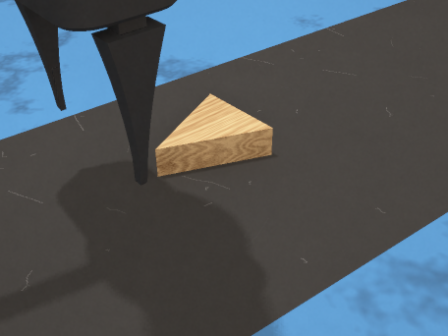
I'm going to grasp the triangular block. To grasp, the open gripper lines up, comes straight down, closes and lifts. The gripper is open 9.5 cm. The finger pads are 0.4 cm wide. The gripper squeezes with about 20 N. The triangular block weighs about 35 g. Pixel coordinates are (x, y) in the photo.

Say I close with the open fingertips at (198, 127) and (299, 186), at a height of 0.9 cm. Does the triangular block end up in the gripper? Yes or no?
No
